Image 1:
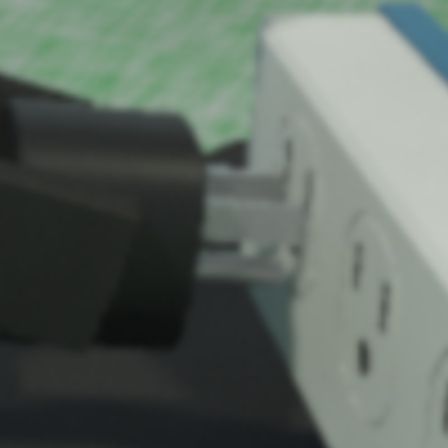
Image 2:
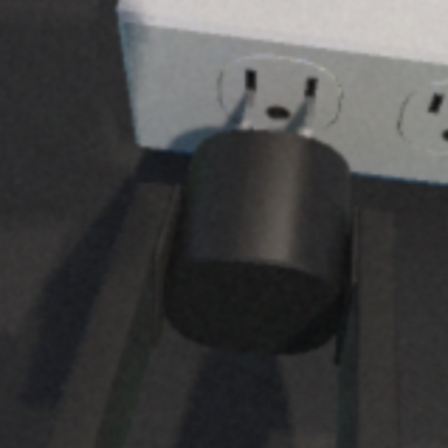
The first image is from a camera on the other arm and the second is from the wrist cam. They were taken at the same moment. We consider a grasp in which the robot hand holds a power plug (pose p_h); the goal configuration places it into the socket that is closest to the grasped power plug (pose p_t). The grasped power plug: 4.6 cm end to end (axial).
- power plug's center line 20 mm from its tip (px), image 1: [165, 230]
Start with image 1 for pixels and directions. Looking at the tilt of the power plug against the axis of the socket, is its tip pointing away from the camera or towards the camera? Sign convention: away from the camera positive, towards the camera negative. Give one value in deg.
2.8
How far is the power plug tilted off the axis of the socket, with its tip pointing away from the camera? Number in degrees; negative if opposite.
2.8
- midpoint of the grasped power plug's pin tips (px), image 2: [279, 116]
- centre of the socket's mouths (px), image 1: [295, 204]
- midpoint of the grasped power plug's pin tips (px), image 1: [287, 238]
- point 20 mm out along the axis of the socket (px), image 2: [267, 178]
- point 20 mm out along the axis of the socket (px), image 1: [171, 207]
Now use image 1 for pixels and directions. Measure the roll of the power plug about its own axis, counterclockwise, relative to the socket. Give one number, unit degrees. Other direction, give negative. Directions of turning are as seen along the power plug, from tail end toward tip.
0.0
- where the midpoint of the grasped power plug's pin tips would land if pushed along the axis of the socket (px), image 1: [293, 238]
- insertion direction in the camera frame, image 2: [0.06, -0.79, 0.60]
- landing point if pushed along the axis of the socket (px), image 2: [280, 112]
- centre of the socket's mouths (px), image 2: [279, 97]
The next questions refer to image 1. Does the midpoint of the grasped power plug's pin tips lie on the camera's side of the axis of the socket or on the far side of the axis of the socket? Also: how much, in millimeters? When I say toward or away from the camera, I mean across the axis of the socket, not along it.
far side, 2 mm
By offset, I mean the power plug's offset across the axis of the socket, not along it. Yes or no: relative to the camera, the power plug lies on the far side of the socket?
Yes
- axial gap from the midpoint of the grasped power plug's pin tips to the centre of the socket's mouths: 1 mm
